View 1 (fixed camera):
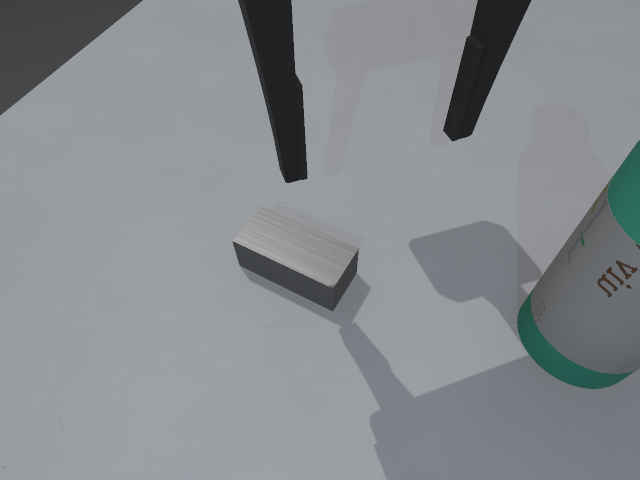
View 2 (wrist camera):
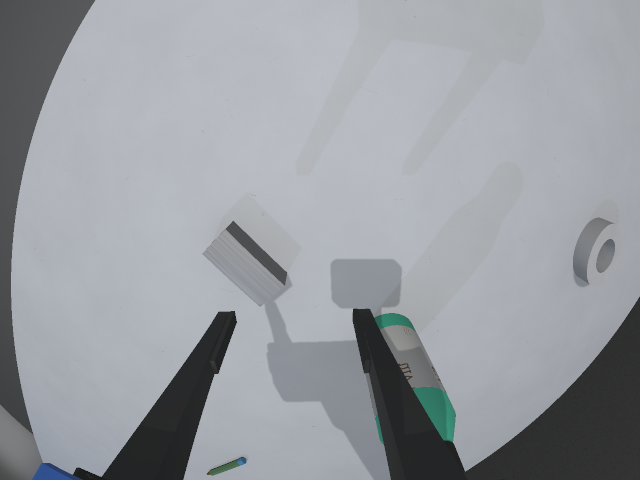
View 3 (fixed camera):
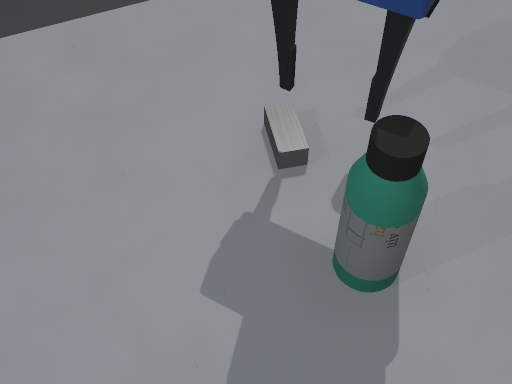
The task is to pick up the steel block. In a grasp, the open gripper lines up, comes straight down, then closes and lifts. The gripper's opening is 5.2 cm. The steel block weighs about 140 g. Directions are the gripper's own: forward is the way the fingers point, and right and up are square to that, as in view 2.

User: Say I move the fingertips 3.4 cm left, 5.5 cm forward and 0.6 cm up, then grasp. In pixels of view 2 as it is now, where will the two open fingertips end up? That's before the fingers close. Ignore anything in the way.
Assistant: (203, 258) and (284, 256)

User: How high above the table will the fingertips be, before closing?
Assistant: 0.4 cm

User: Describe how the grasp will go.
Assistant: It's held firmly, and lifts cleanly.

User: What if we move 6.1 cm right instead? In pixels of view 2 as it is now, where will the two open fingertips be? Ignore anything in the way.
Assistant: (373, 313) and (475, 303)

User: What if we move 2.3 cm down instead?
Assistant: (243, 354) and (350, 352)
